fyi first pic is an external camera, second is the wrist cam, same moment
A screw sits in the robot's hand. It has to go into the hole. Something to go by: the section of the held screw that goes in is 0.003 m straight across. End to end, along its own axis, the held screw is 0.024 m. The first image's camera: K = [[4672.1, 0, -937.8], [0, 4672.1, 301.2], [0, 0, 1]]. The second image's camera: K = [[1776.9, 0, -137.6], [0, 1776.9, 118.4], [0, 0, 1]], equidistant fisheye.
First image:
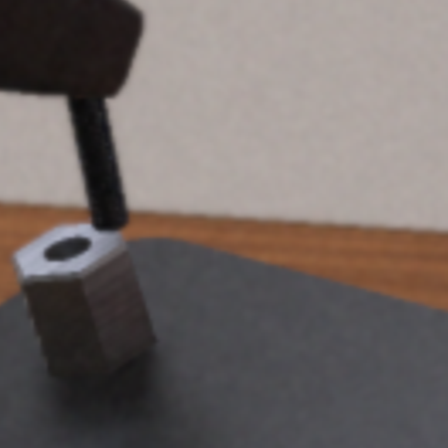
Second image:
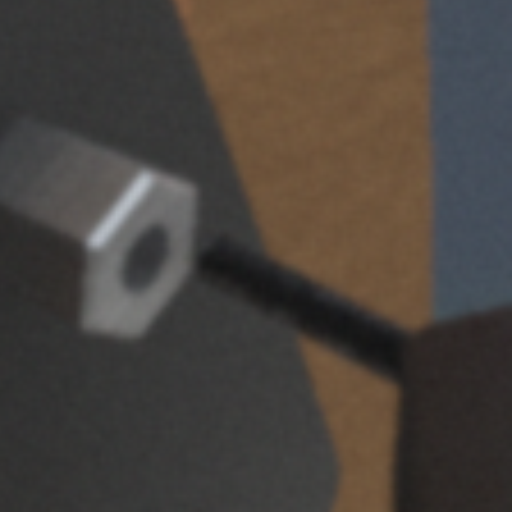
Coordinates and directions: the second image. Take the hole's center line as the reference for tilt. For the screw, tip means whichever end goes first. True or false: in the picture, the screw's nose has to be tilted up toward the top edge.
False
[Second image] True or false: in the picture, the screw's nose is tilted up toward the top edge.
True
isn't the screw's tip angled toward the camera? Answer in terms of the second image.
yes
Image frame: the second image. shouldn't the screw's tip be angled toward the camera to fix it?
no
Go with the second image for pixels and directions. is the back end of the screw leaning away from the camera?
yes
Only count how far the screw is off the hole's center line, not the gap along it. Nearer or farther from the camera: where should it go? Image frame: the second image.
nearer
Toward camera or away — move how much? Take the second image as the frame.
3 mm toward the camera.
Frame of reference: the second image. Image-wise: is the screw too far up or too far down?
Too far up
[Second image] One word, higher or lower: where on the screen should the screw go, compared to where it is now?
lower
